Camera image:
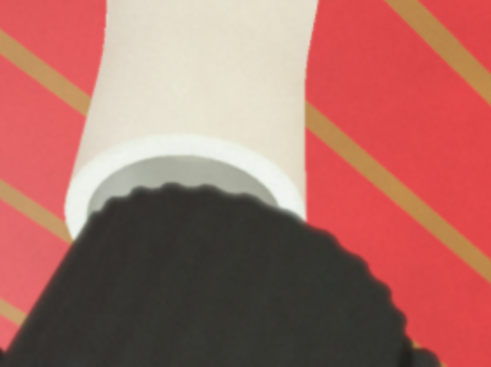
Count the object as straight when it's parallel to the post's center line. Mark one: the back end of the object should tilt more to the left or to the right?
right

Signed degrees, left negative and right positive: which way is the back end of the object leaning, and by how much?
-17°

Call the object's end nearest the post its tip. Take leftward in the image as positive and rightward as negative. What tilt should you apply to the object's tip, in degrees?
17°

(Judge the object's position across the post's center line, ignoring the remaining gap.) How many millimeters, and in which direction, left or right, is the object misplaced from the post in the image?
6.0 mm, right

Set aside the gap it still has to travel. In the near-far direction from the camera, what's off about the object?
It's too near the camera.
